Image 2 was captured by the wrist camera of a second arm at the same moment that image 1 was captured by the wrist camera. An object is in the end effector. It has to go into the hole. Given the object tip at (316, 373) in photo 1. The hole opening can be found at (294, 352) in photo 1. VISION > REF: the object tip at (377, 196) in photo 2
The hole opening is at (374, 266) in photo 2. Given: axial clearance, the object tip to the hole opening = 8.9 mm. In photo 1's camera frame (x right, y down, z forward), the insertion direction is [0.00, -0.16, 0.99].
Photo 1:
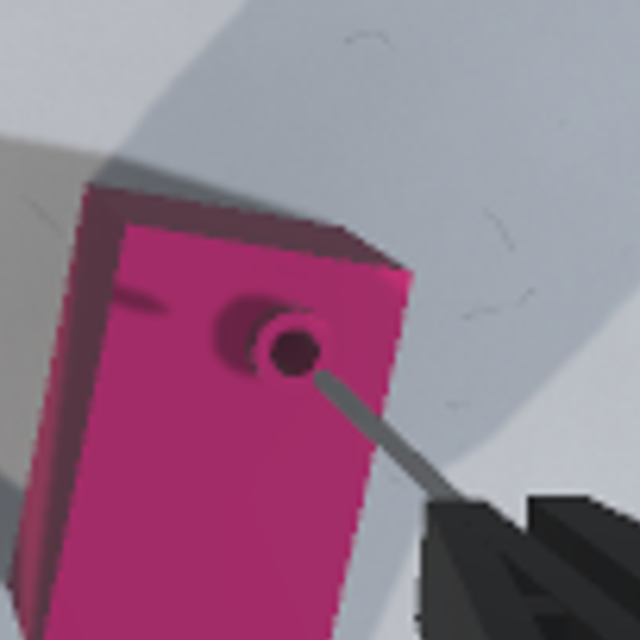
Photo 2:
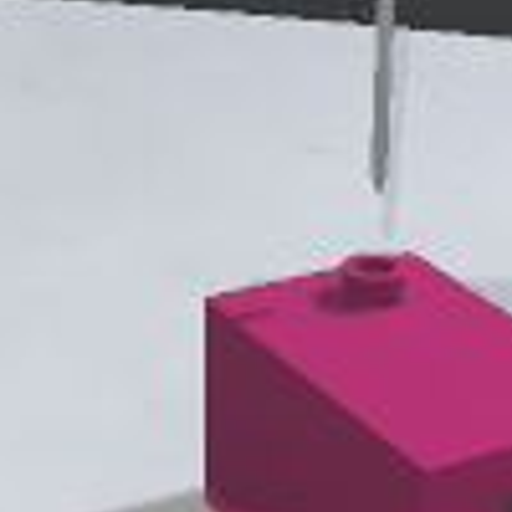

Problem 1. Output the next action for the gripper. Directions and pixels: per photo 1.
It's lined up and straight, so push it straight in.
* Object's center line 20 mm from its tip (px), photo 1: (373, 426)
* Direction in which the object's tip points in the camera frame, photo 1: [0.00, -0.16, 0.99]
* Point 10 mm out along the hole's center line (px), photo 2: (378, 187)
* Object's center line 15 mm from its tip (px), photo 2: (383, 74)
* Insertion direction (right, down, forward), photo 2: [-0.03, 0.92, 0.40]
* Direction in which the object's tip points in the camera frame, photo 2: [-0.03, 0.92, 0.40]
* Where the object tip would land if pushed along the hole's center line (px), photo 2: (374, 266)
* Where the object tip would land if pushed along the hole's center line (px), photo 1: (294, 352)
